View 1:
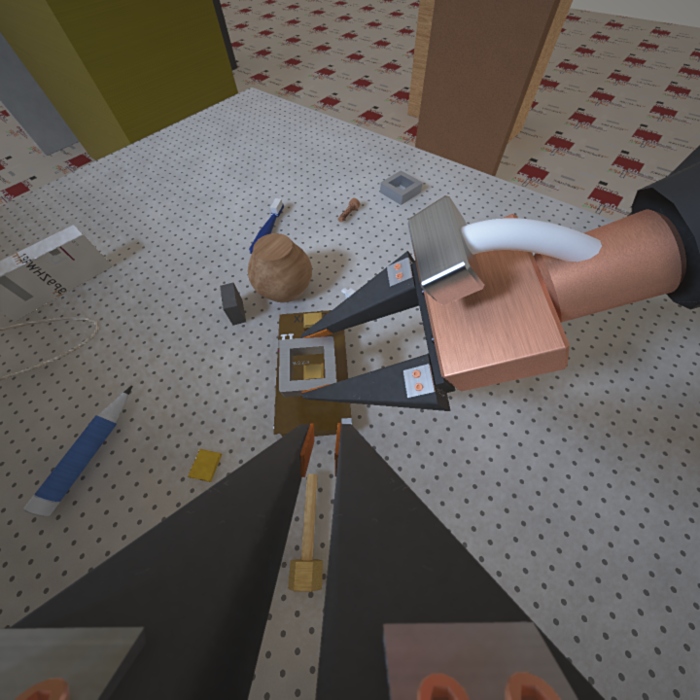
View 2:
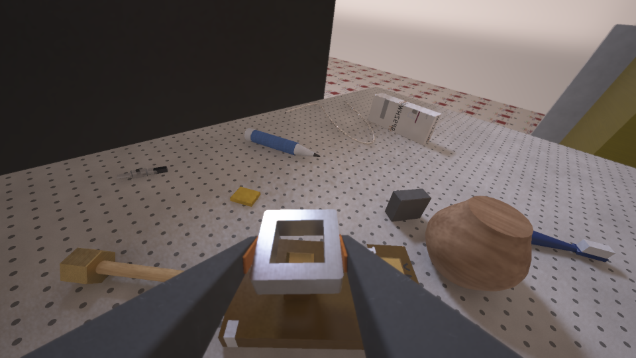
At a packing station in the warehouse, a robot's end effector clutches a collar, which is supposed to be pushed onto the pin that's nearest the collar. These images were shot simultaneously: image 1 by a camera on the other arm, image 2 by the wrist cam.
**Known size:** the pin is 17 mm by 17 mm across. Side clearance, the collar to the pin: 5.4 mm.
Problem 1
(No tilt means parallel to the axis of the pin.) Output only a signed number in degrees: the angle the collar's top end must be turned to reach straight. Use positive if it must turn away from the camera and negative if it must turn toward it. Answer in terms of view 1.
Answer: 7

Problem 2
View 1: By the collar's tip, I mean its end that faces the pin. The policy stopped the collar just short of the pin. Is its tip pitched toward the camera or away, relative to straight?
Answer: Its tip is pitched away from the camera.

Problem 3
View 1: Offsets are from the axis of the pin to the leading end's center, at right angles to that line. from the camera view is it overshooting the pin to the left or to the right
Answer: to the left

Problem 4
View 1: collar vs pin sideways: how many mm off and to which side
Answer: 2.4 mm, left
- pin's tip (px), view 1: [313, 371]
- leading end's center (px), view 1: [309, 369]
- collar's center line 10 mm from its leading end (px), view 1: [308, 365]
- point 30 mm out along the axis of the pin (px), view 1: [307, 354]
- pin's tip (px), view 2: [299, 263]
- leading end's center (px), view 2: [300, 255]
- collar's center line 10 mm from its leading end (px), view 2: [299, 245]
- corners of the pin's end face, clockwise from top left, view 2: [289, 253], [311, 254], [310, 274], [287, 273]
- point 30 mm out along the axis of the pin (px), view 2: [303, 230]
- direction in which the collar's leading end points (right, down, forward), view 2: [0.01, 0.77, 0.64]
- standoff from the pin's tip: 4.4 mm
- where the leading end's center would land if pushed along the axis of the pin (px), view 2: [299, 259]
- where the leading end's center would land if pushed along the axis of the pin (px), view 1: [310, 372]
